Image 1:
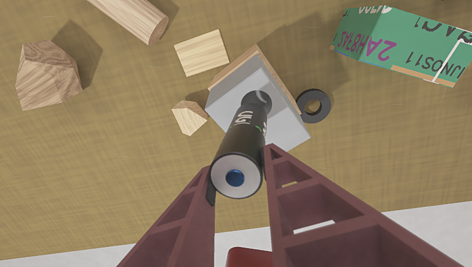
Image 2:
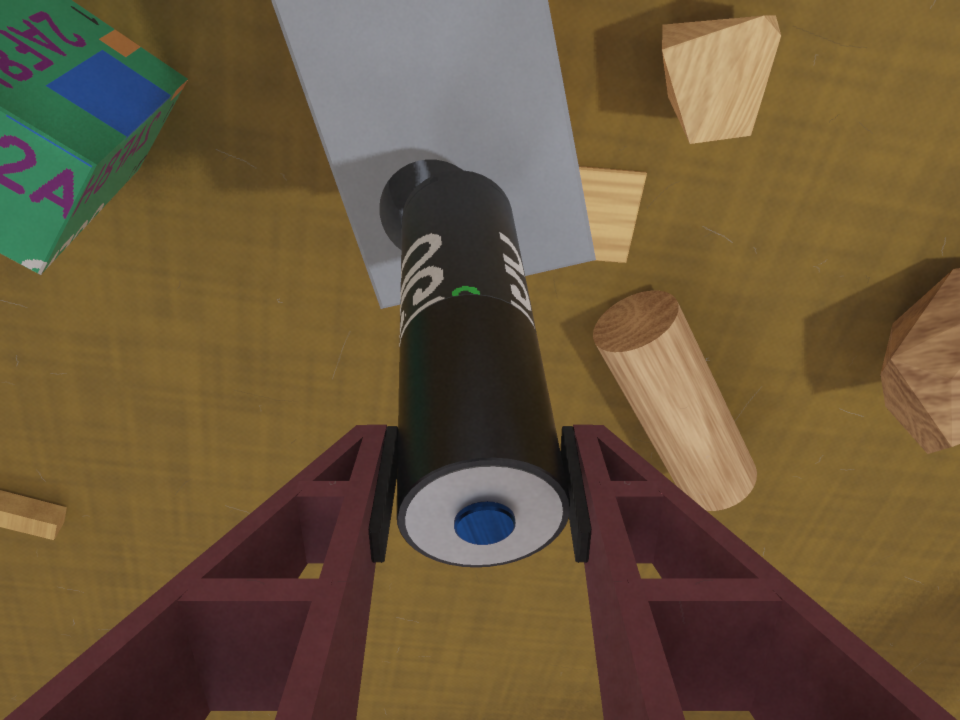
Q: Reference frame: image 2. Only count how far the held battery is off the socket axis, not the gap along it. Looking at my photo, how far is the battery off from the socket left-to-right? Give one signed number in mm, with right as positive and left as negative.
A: +5.1 mm

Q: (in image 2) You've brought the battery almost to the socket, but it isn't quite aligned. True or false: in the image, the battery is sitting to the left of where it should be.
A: False

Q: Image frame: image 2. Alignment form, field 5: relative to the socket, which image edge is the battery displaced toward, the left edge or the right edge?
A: Right edge

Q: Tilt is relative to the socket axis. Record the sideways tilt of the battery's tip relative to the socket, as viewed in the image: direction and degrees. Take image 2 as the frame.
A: Left, 5°

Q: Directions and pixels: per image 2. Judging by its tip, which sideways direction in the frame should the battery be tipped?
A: Right

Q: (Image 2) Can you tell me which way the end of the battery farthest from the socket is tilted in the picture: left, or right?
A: Right

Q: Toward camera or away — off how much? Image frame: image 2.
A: 3.1 mm toward the camera.

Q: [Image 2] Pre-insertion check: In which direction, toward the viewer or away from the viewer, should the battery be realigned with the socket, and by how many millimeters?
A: Away from the viewer, 3.1 mm

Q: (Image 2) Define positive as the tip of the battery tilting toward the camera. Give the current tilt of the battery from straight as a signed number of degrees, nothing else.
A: 10

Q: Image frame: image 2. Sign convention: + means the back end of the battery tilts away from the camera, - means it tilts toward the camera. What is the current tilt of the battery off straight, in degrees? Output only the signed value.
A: +10
